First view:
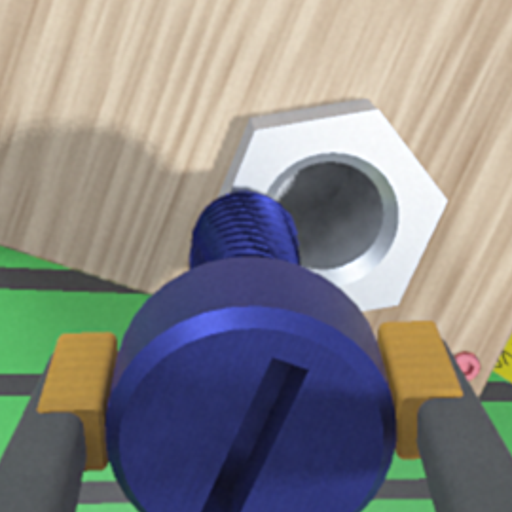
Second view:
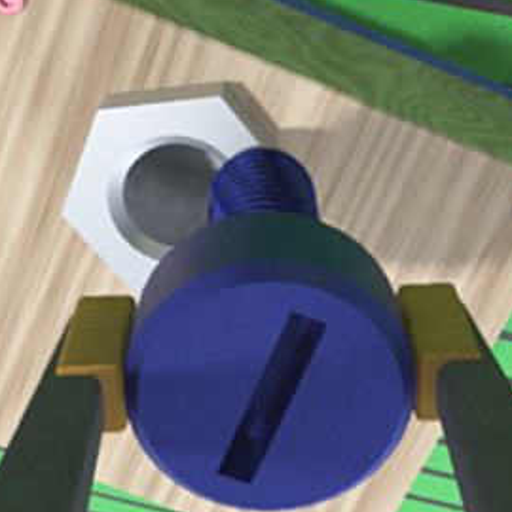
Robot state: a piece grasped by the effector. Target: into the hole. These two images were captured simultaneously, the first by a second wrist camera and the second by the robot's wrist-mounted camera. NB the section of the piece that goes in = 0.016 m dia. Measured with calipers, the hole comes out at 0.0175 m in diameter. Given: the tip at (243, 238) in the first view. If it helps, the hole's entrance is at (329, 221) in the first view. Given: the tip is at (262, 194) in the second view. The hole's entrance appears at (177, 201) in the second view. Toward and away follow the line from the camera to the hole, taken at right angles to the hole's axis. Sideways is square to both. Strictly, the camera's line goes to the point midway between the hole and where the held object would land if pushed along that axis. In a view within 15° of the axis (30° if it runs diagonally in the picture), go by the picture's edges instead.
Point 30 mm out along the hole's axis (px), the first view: (369, 300)
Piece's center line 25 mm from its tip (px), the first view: (246, 311)
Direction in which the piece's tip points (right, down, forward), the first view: [-0.02, -0.40, 0.92]
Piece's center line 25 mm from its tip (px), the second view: (265, 266)
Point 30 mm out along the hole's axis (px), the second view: (144, 297)
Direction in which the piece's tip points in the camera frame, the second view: [-0.02, -0.40, 0.92]
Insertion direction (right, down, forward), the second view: [0.07, -0.43, 0.90]
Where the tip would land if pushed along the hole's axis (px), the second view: (263, 192)
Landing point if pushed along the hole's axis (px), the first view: (243, 236)

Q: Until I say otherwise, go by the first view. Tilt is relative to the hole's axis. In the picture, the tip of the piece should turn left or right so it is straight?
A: left

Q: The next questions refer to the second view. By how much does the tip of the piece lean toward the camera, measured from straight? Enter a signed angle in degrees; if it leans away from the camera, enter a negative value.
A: -3°

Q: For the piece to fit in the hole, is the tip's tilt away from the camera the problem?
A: Yes
